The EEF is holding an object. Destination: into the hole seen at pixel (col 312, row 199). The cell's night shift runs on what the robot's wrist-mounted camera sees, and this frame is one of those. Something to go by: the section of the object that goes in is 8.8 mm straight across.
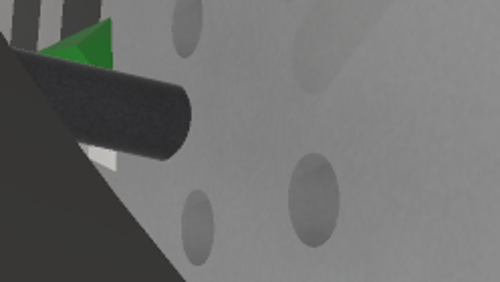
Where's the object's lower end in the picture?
(173, 123)
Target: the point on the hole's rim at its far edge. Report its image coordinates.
(288, 196)
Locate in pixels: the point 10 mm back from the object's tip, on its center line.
(89, 105)
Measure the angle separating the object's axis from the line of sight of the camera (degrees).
63 deg
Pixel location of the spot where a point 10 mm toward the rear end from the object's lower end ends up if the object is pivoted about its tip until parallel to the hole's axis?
(85, 118)
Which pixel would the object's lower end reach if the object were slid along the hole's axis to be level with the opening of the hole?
(256, 128)
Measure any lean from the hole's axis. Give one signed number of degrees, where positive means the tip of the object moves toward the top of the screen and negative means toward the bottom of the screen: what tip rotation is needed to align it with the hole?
8
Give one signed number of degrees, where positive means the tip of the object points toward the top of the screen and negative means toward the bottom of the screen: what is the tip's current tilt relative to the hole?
-8
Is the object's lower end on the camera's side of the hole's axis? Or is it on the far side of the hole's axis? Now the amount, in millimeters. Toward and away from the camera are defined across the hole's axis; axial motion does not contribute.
far side, 12 mm
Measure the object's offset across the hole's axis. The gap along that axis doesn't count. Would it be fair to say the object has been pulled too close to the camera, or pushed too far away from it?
pushed
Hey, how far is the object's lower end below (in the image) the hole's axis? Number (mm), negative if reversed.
-7
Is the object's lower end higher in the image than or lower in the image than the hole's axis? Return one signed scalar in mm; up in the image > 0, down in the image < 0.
7
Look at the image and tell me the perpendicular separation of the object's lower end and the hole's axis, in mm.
14 mm
